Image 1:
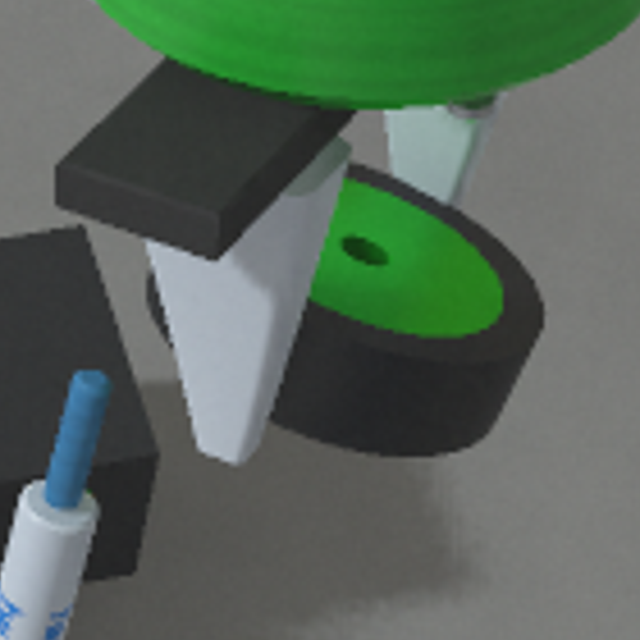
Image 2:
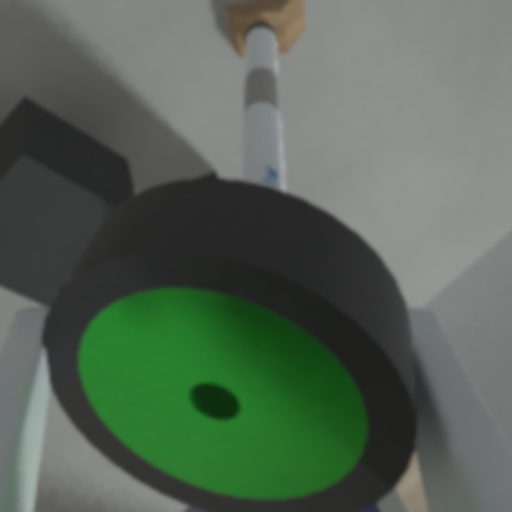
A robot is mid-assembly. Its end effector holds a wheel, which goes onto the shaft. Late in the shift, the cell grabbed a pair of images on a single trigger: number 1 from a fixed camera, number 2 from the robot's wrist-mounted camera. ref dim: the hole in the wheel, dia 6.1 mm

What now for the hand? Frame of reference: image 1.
Tilt the wheel's back end 6° left and 8° towards the camera, pivoting on its leading end. Shift the wheel 24.4 mm left and 2.6 mm away from the camera. Then push it straight on.
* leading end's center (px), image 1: [319, 349]
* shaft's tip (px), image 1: [93, 378]
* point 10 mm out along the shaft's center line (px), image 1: [111, 312]
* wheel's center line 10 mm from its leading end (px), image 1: [352, 277]
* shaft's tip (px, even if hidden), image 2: [264, 335]
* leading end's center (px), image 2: [237, 310]
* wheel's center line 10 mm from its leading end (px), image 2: [221, 374]
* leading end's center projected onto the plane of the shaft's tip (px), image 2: [240, 229]
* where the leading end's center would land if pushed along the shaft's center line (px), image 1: [288, 447]

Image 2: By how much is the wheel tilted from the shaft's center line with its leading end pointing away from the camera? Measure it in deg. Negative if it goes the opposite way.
+4

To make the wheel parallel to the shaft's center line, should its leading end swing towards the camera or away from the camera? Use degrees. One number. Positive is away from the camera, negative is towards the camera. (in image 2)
-4
